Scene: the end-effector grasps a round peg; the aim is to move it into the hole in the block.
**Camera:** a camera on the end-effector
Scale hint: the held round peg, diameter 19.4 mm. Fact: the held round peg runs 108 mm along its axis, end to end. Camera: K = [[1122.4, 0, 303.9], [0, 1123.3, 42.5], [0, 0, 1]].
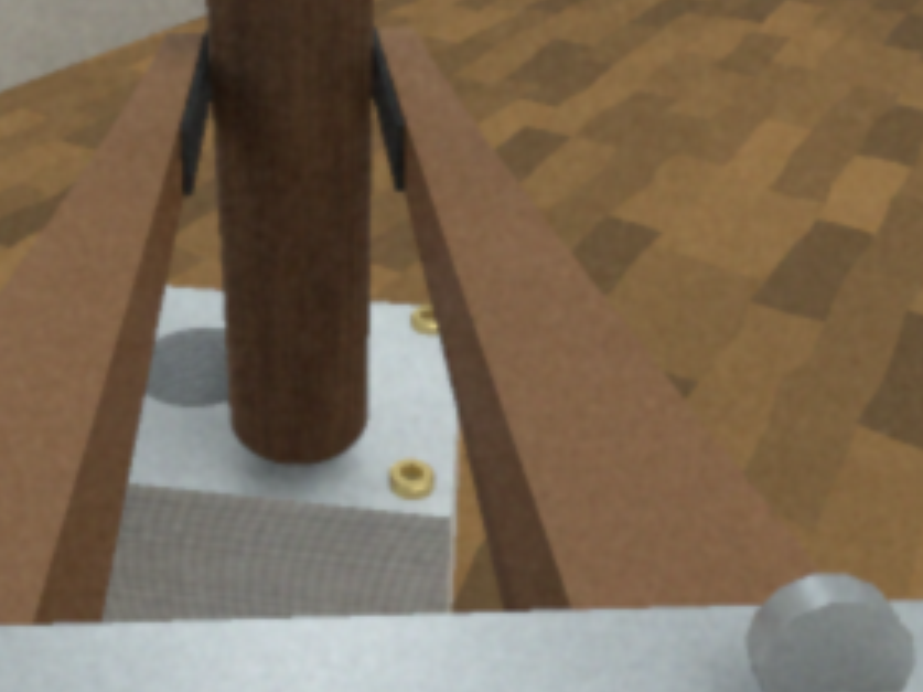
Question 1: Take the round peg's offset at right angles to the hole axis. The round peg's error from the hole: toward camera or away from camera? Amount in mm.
Toward camera, 22.3 mm.
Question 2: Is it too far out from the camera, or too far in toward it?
Too far in toward the camera, 22.3 mm.
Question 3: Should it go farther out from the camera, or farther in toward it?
Farther out from the camera, 22.3 mm.
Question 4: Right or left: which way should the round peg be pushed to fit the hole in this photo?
It should be pushed to the left.
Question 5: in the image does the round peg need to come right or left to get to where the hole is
left
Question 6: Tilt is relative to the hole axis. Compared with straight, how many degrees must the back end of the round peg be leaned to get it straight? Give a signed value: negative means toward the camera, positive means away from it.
+6°
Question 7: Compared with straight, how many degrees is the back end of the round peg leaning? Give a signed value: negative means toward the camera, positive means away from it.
-6°
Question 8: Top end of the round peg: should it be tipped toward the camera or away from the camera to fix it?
away
